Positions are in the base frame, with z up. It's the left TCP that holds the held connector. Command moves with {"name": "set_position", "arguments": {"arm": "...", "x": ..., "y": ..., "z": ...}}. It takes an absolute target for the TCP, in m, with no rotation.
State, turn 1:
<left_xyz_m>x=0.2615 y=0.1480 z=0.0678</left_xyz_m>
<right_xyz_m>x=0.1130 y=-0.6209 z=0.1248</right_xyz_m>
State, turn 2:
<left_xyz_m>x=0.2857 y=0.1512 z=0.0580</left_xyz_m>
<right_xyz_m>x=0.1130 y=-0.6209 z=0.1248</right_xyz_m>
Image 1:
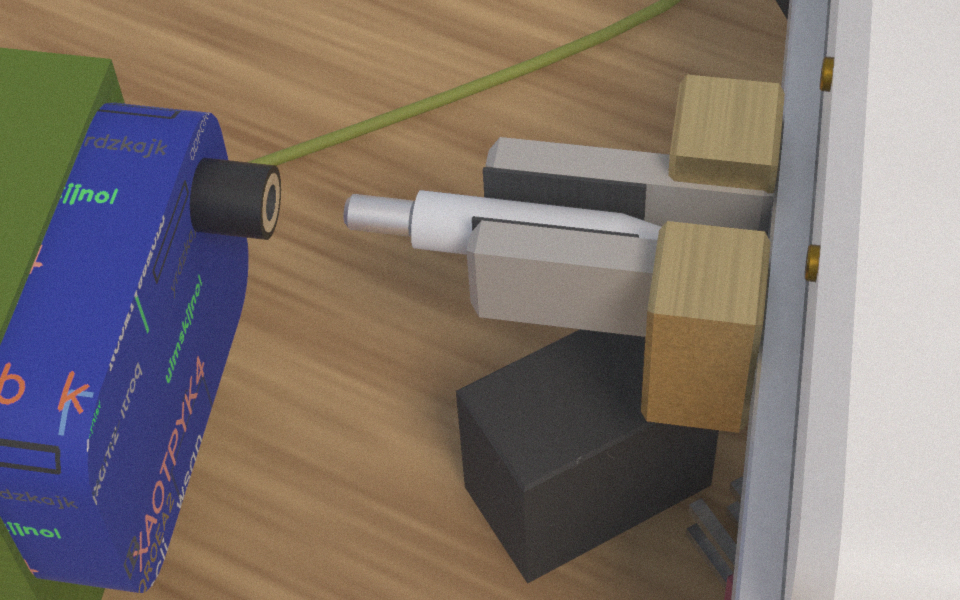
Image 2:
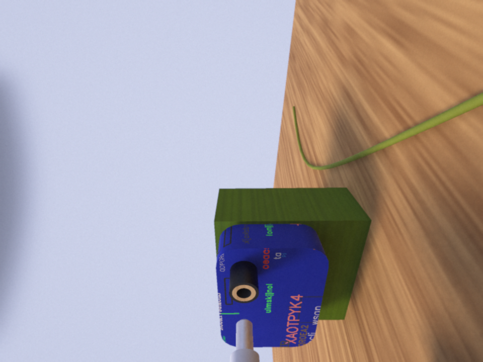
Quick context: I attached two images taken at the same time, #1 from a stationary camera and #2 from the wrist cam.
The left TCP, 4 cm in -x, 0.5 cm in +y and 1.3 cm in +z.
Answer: {"name": "set_position", "arguments": {"arm": "left", "x": 0.2457, "y": 0.1562, "z": 0.0710}}
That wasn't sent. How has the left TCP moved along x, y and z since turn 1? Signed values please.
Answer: x=0.0242 y=0.0032 z=-0.0098
